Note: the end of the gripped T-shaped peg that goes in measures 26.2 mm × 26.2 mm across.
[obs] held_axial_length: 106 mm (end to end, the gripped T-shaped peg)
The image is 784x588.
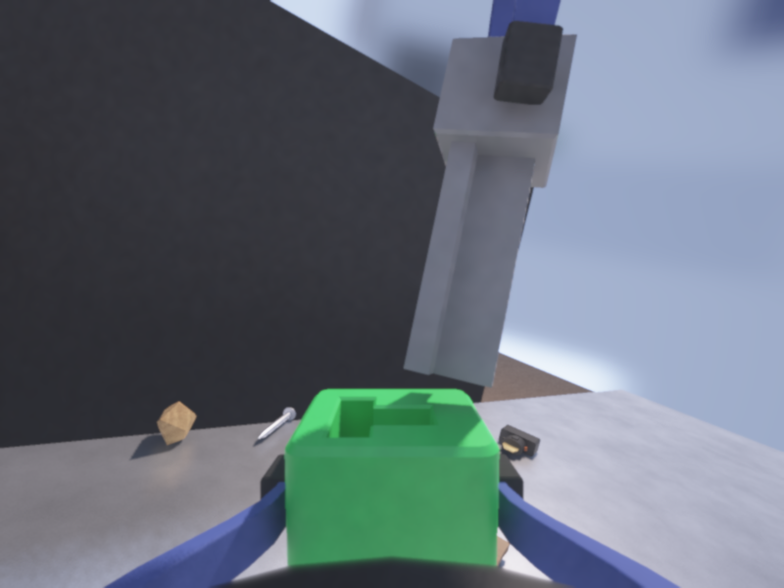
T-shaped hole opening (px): (383, 414)
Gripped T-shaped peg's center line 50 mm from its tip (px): (480, 229)
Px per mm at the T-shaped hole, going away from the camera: 1.3
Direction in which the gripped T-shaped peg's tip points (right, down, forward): [-0.21, 0.97, -0.08]
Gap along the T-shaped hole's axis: 9.0 mm
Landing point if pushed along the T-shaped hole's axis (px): (451, 402)
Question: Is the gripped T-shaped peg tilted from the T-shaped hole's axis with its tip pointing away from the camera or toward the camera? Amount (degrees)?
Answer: Toward, 9°
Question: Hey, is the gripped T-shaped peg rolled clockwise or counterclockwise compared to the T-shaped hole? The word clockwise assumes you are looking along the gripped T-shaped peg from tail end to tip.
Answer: Clockwise
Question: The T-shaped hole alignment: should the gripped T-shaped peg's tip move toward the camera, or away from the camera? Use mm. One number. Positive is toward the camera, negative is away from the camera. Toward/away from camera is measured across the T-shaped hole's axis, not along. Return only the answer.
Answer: 11.2
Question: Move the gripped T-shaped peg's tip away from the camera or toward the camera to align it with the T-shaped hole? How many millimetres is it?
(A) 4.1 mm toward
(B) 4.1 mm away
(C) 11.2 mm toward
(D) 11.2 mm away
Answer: C
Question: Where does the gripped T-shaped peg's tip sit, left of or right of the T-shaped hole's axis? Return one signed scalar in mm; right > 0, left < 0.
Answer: 21.5
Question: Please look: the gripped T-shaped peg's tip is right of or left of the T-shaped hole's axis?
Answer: Right
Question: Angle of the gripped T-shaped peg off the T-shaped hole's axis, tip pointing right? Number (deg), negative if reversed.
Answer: -12
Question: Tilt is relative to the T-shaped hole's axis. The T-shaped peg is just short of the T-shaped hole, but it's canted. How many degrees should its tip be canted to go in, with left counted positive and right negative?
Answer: -12°
